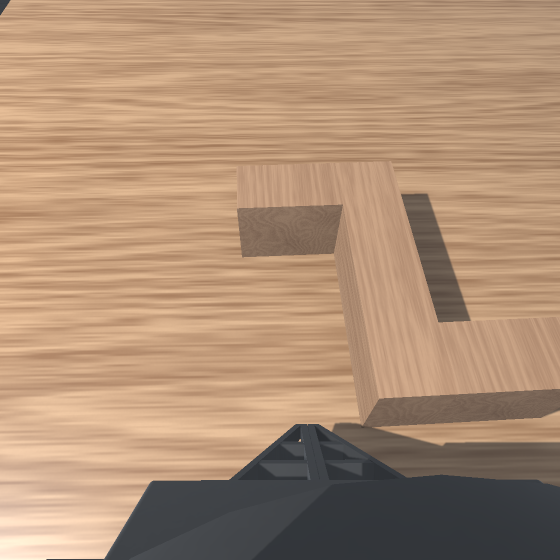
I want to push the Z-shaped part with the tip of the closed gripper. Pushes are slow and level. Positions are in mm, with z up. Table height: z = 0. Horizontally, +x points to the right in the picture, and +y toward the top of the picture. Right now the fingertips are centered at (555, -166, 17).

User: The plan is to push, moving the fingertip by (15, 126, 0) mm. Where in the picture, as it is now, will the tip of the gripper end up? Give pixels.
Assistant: (329, 159)

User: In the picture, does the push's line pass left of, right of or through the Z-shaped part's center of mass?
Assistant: Left of it

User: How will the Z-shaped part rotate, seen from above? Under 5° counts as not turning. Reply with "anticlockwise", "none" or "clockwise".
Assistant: clockwise
